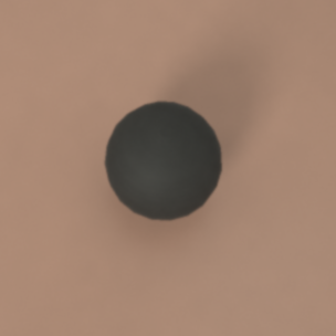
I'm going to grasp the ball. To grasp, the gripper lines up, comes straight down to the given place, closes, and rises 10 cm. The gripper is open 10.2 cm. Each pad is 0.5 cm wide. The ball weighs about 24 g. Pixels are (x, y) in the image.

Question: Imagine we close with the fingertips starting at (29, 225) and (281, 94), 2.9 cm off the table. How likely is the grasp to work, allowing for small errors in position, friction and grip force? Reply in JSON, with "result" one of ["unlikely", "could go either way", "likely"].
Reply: {"result": "could go either way"}
